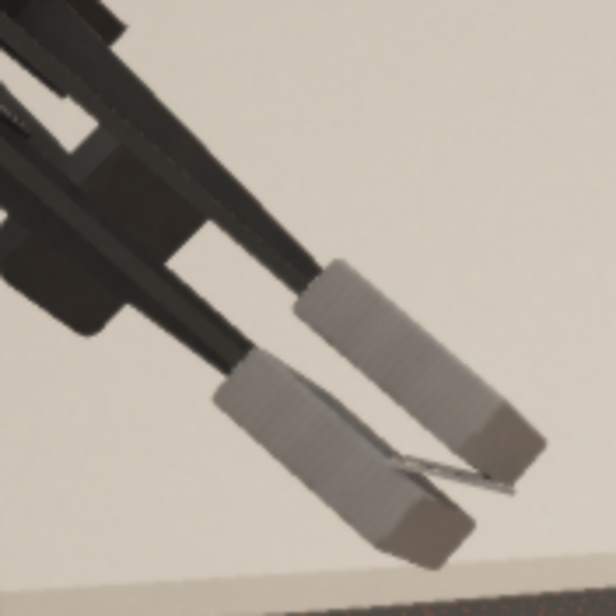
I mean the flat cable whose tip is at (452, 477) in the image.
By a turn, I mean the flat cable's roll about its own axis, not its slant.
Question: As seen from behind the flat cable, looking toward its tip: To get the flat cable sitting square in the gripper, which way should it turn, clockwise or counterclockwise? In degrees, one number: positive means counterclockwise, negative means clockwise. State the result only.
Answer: +27.3

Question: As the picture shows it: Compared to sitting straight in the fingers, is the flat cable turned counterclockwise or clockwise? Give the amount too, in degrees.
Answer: 27.3 degrees counterclockwise
